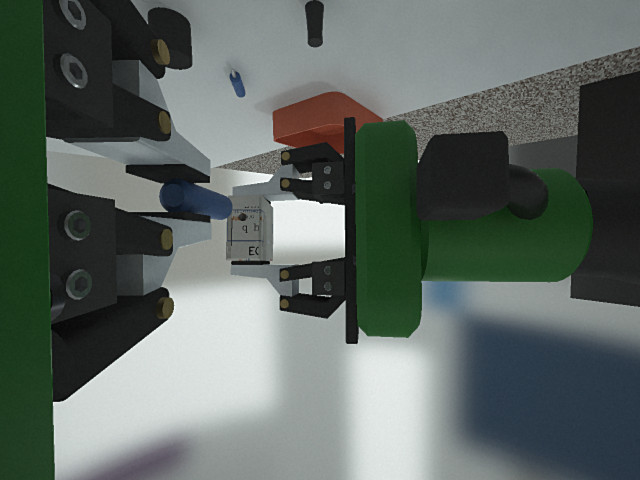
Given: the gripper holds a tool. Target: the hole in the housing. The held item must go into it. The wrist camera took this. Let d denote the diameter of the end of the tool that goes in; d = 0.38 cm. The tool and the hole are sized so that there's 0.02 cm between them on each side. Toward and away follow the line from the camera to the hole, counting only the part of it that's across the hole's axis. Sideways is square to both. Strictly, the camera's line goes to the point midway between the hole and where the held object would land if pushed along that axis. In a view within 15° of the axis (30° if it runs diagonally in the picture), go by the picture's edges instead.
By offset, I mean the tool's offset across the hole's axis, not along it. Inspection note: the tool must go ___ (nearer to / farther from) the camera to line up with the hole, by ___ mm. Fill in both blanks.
Nearer to, 2.2 mm
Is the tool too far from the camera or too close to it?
Too far from the camera, by 2.2 mm.
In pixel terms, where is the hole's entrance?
(242, 216)
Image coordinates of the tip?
(232, 210)
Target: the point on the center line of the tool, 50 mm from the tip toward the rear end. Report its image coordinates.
(175, 195)
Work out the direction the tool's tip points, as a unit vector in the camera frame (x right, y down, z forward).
[0.03, -0.02, 1.00]
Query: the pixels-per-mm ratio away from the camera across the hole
1.9
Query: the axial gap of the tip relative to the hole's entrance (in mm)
10.7 mm
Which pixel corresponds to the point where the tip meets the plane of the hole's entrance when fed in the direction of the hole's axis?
(239, 214)
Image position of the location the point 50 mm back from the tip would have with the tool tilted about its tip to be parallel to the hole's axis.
(177, 179)
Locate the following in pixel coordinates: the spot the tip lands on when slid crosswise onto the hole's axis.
(235, 213)
